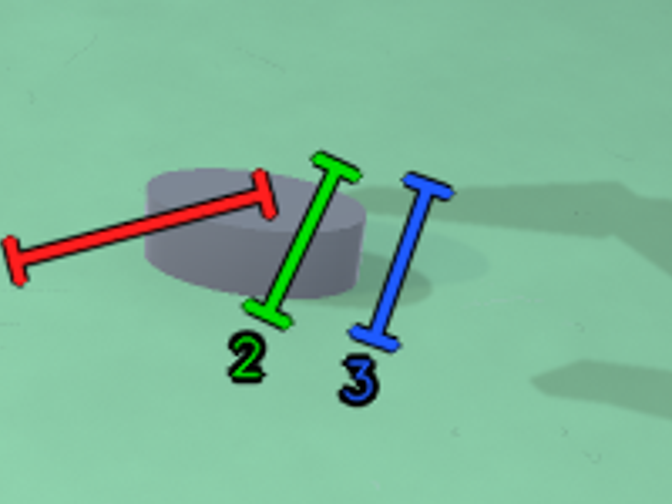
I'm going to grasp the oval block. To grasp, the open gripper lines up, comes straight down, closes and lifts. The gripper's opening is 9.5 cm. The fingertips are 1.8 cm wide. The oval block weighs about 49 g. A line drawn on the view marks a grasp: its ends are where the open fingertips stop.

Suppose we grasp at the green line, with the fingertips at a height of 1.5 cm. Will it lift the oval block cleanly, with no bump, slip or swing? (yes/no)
yes
